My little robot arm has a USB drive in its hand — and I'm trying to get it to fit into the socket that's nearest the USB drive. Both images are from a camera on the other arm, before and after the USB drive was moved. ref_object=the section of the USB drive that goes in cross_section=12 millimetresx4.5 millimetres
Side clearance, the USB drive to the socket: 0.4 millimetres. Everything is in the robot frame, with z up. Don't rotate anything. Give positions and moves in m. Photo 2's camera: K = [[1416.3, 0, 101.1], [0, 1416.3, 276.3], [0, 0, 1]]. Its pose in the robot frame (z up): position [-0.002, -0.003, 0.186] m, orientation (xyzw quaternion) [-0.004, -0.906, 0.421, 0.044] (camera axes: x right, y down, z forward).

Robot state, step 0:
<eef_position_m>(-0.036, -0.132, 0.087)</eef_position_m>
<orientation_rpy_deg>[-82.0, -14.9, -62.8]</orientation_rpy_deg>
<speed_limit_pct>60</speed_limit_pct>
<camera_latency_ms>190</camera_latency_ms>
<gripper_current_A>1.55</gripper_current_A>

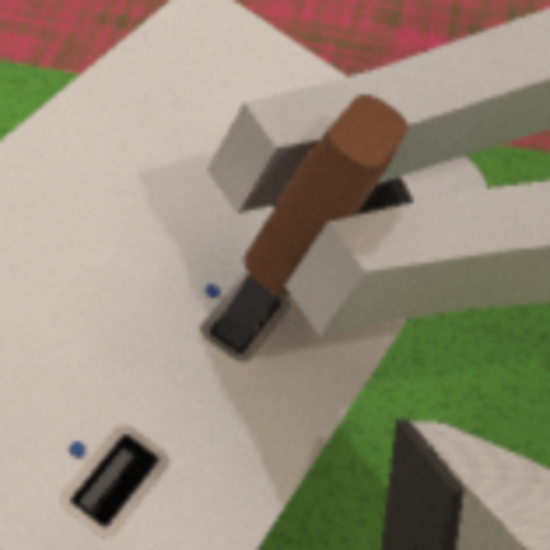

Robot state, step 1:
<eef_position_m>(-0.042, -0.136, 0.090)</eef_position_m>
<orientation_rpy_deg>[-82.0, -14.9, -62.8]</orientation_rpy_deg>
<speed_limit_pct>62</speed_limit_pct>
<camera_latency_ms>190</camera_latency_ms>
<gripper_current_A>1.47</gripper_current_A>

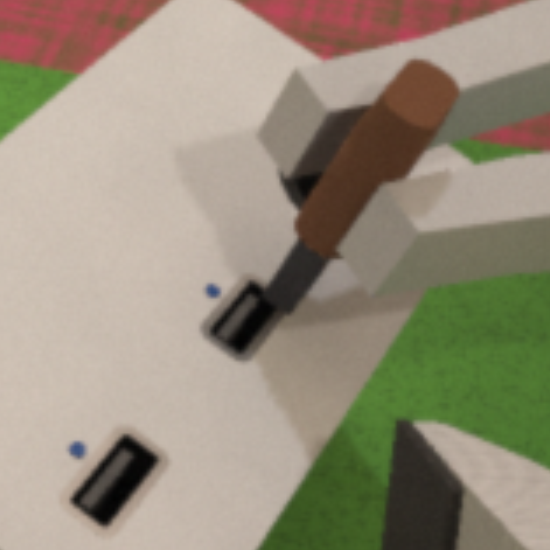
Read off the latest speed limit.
62%
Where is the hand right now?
(-0.042, -0.136, 0.090)
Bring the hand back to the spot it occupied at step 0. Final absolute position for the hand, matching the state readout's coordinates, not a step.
(-0.036, -0.132, 0.087)
